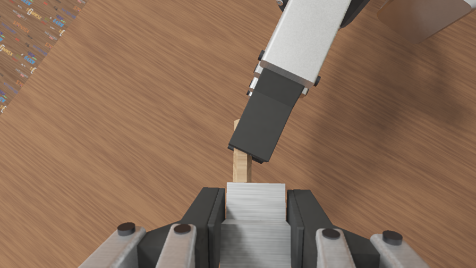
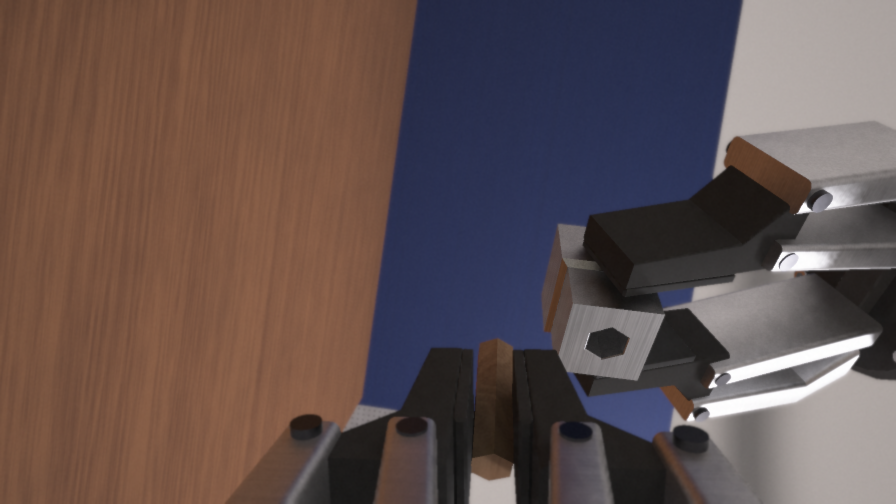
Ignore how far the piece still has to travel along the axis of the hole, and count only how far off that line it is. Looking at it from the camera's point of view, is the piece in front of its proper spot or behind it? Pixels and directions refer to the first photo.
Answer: behind
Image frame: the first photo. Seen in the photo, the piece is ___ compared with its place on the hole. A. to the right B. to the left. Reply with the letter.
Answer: B
